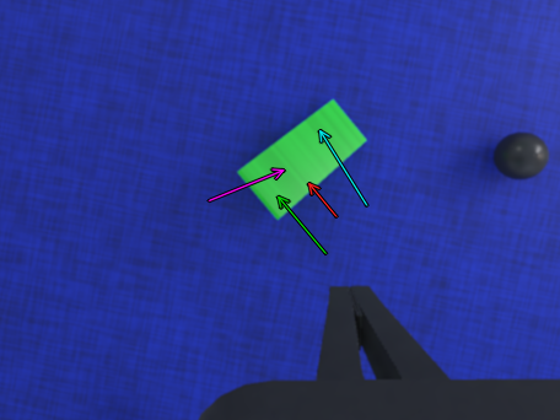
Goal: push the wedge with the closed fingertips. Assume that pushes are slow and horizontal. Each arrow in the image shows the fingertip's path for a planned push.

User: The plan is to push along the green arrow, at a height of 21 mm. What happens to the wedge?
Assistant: It slides, and turns clockwise by about 20° (seen from above).
